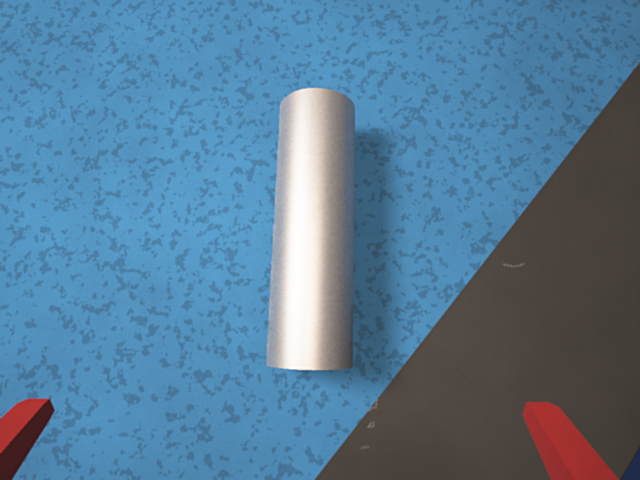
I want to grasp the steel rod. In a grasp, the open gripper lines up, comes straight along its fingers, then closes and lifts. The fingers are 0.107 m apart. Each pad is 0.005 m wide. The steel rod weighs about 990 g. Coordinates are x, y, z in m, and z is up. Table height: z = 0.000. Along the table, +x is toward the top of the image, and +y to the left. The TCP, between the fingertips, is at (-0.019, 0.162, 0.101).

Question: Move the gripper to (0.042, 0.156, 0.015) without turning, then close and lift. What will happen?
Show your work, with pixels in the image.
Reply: Open fingertips: (205, 233) and (434, 233)
Their height above the table: 0.015 m
Way in: clear.
The fingers overlap it by 0.031 m from their tips.
Width at the pads: 0.036 m
Once gripped, the pads press on it head-on.
Weight: about 990 g
Center of mass: (313, 228)
The pads can hold that.
Answer: It's held firmly, and lifts cleanly.

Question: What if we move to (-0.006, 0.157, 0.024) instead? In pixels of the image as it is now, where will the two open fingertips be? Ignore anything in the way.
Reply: (190, 338) and (446, 339)
